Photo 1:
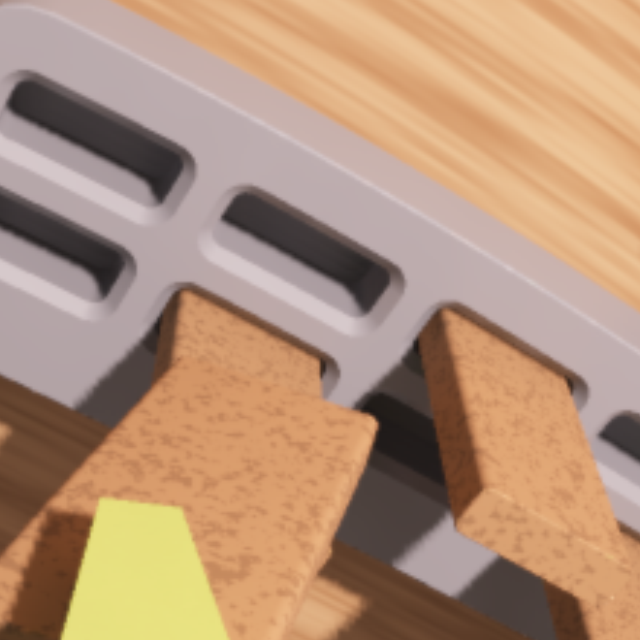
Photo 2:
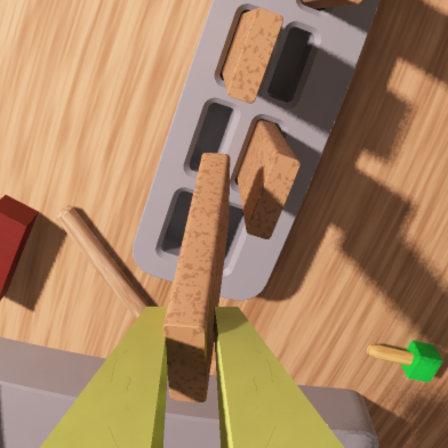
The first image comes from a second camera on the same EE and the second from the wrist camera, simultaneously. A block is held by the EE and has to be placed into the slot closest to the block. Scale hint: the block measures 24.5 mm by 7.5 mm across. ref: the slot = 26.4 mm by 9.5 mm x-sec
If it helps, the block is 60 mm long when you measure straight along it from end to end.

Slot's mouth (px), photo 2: (211, 140)
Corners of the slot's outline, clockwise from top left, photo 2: (210, 101), (236, 110), (212, 178), (187, 170)
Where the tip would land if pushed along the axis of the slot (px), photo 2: (214, 153)

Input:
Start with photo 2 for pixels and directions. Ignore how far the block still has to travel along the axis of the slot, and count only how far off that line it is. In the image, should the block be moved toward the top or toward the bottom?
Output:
Top

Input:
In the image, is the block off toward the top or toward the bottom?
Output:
Bottom
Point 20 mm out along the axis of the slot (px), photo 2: (211, 155)
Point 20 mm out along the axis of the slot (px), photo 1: (306, 324)

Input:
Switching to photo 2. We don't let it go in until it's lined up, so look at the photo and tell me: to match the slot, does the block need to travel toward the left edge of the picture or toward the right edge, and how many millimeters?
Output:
Toward the left edge, 1.1 mm

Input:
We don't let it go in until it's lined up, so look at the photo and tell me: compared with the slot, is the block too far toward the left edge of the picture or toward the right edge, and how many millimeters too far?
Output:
Toward the right edge, 1.1 mm
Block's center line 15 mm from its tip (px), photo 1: (236, 463)
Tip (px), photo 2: (215, 191)
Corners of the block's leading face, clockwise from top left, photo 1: (178, 352), (380, 417), (362, 474), (165, 409)
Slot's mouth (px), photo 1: (302, 262)
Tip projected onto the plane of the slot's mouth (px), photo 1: (270, 262)

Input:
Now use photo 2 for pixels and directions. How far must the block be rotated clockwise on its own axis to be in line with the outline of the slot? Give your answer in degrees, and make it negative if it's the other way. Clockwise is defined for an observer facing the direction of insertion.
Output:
+18

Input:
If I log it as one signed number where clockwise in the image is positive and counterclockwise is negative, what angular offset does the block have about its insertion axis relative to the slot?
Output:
-18°
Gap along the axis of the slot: 42.6 mm

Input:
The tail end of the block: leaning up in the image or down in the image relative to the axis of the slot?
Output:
Down
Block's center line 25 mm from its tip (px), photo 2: (206, 250)

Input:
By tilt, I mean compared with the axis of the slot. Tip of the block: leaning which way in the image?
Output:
Right
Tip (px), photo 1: (270, 413)

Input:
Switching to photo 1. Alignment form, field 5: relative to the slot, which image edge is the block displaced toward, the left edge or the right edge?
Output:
Left edge

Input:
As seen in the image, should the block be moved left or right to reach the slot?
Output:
Right

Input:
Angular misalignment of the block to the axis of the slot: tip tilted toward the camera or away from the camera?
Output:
Away
